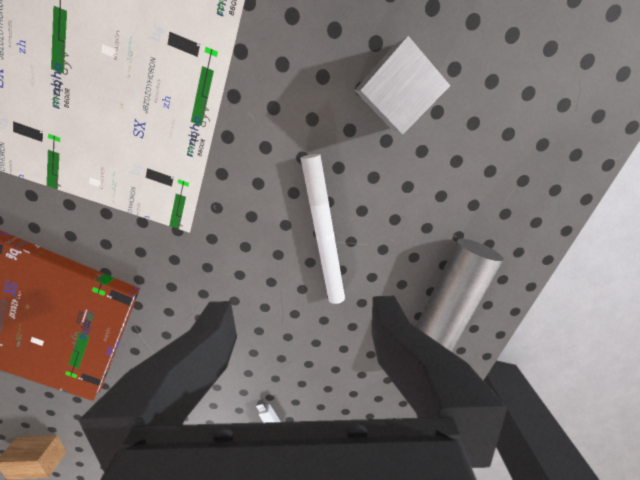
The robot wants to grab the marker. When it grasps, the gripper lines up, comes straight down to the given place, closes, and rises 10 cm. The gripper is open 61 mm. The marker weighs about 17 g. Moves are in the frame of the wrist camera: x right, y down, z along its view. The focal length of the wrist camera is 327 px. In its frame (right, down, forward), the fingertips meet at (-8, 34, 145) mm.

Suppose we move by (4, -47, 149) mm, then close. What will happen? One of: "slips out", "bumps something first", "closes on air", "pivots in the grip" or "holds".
holds

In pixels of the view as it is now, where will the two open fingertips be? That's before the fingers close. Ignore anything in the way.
(282, 227) and (350, 224)

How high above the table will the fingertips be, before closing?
5 mm

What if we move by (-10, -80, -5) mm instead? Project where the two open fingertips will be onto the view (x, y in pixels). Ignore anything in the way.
(207, 136) and (349, 131)

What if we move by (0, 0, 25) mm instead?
(246, 308) and (364, 304)

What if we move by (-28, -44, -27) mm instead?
(138, 217) and (307, 211)

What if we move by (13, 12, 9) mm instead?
(266, 341) and (395, 337)

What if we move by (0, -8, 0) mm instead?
(234, 301) and (371, 297)

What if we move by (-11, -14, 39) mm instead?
(232, 277) and (341, 273)

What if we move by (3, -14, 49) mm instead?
(260, 276) and (363, 272)
